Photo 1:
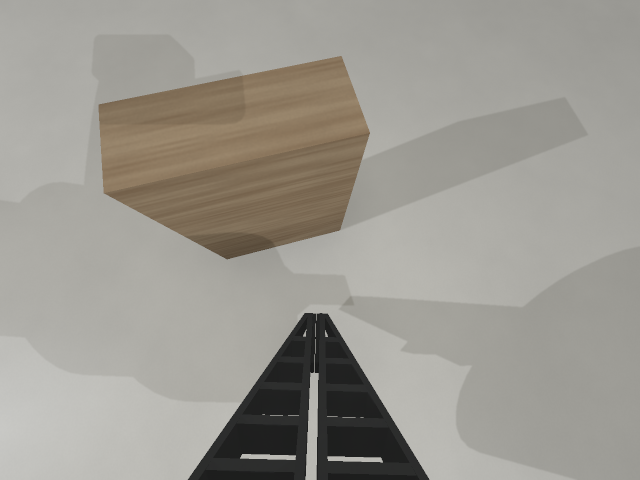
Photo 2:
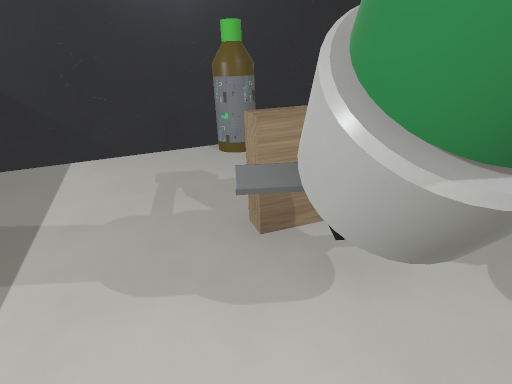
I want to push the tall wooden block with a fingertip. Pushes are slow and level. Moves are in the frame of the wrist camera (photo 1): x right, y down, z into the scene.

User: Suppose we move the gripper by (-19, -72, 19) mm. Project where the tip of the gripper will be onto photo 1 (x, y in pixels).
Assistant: (283, 180)

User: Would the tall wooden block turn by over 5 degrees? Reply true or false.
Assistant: true

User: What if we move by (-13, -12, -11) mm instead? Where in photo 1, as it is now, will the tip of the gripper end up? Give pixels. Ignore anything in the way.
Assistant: (287, 298)

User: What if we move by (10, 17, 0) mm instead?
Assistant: (336, 351)
